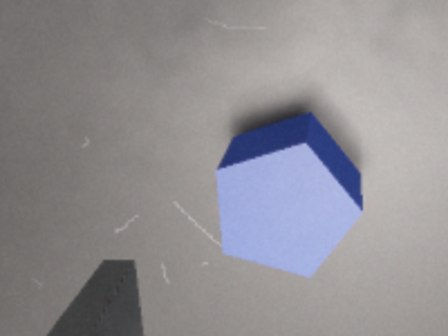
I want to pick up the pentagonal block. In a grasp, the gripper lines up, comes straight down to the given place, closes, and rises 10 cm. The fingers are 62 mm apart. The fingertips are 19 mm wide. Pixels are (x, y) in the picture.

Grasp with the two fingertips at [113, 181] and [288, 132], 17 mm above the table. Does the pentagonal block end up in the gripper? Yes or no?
No
